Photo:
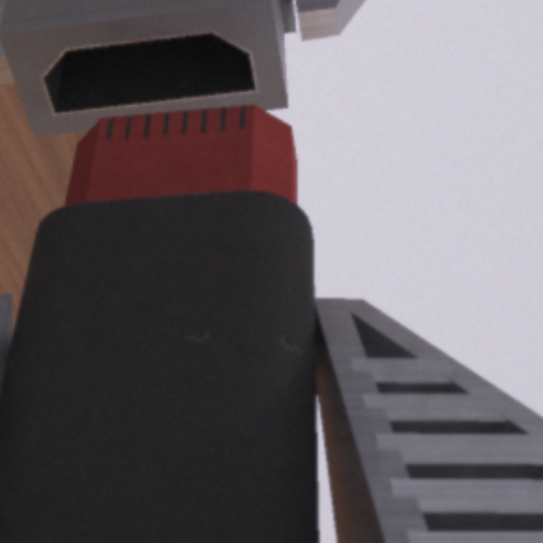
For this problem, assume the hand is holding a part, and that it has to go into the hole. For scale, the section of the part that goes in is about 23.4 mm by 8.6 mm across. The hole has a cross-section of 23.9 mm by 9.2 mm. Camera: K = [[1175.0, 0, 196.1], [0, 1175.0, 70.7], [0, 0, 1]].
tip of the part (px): (184, 139)
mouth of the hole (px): (146, 72)
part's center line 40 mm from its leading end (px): (149, 473)
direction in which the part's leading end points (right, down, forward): [0.06, -0.64, 0.77]
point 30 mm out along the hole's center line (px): (131, 276)
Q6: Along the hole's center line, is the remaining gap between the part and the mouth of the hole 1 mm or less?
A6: no
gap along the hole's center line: 10.9 mm
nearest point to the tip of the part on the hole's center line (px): (141, 137)
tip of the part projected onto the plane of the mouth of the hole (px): (186, 73)
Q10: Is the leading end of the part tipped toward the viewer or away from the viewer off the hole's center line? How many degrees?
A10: 0°
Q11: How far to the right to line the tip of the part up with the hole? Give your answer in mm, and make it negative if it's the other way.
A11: -4.6
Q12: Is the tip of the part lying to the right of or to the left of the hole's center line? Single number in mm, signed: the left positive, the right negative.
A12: -4.6
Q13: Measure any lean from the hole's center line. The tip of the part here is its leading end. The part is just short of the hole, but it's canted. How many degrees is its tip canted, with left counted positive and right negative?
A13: -3°
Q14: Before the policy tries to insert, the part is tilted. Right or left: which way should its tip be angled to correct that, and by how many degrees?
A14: Left, 3 degrees
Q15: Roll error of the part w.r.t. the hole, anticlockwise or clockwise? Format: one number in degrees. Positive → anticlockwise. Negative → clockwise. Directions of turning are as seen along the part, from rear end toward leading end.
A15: 0
